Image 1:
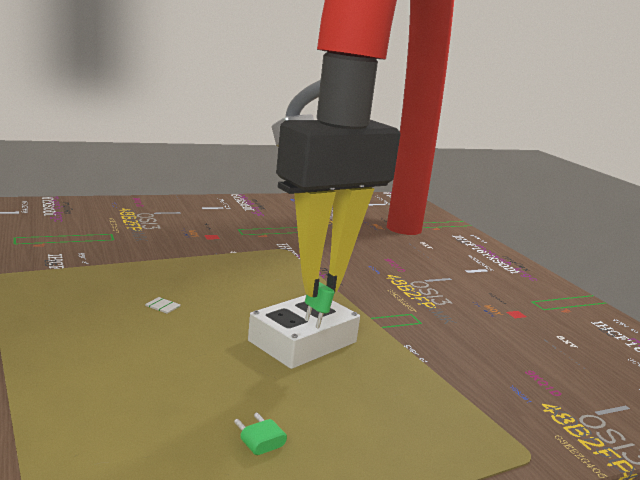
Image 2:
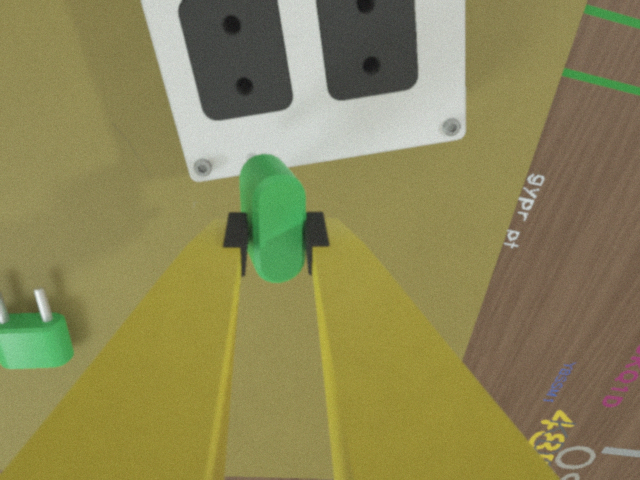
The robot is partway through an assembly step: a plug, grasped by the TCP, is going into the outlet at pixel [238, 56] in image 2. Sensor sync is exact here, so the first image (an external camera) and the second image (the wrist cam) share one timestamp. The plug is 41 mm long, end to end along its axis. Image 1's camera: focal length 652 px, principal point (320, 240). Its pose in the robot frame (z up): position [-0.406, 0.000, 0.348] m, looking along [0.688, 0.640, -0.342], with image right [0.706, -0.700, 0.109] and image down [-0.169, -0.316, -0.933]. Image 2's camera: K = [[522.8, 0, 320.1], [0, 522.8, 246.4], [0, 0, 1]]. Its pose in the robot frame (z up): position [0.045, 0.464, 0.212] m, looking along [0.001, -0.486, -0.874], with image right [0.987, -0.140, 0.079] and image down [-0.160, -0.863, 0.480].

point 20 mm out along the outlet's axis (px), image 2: (234, 68)
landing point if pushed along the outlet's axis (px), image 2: (254, 173)
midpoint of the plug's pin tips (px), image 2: (253, 185)
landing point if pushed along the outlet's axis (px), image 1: (310, 334)
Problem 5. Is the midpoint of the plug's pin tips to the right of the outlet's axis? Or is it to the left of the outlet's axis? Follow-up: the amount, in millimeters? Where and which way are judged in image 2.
12 mm right
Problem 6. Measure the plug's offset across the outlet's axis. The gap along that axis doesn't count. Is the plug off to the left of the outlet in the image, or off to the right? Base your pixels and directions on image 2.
It's off to the right.
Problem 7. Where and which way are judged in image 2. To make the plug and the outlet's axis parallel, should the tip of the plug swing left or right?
right
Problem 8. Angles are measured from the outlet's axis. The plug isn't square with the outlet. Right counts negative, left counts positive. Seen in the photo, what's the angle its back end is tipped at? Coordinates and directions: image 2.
-12°
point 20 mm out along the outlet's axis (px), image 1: (288, 300)
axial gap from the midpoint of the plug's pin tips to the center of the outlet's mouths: 12 mm
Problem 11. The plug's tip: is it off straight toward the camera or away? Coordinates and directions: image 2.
Away, by 5°.
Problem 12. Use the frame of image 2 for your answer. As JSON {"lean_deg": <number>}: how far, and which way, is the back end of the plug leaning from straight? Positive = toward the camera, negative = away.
{"lean_deg": 5}
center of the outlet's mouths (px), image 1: (286, 318)
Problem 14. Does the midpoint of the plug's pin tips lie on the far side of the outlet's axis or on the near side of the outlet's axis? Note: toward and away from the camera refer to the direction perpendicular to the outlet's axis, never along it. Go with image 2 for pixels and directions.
far side
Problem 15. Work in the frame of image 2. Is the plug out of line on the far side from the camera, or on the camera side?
On the far side from the camera, 38 mm.
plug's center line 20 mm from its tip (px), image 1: (317, 305)
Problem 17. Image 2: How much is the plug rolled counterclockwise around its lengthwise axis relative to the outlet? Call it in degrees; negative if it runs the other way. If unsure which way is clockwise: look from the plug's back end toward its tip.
-10
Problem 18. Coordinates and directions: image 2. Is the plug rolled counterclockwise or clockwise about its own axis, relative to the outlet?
clockwise
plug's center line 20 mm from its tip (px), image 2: (265, 206)
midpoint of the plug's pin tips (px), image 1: (311, 324)
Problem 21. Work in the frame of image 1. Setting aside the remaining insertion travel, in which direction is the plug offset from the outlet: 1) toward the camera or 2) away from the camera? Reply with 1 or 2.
1
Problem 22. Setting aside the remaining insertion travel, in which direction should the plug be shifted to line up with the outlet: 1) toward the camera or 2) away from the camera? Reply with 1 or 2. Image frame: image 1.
2
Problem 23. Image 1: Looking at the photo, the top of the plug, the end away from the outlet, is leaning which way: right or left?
right
